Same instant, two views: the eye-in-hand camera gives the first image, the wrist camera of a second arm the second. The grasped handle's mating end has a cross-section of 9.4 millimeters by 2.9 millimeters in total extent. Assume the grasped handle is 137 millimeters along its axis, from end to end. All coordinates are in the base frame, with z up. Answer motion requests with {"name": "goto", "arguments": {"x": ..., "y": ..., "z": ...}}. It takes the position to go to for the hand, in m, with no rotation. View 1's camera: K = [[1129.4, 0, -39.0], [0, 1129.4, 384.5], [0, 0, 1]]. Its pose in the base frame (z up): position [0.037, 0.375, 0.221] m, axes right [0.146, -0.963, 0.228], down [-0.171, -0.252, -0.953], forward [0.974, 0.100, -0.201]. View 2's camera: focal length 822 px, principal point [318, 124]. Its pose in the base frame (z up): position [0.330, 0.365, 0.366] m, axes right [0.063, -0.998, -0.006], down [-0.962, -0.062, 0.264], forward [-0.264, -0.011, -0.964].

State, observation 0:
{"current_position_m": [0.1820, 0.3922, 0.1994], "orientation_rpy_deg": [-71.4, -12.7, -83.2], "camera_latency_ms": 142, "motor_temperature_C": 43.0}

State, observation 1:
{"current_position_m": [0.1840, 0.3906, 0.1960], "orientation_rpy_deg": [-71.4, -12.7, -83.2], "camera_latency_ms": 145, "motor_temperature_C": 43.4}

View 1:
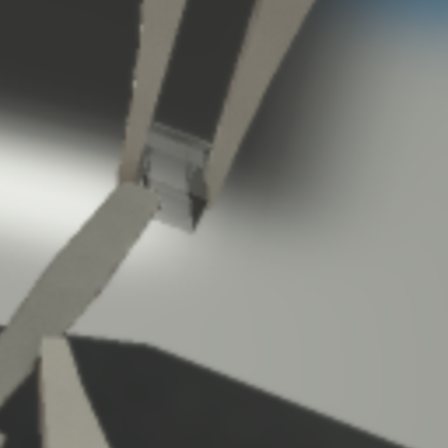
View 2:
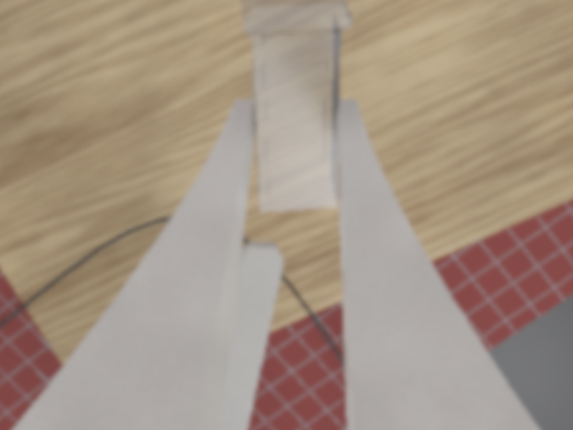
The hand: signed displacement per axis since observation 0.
[0.0020, -0.0016, -0.0034]

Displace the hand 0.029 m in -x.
{"name": "goto", "arguments": {"x": 0.1550, "y": 0.3906, "z": 0.1960}}

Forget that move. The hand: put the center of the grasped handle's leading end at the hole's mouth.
{"name": "goto", "arguments": {"x": 0.1936, "y": 0.3848, "z": 0.1944}}
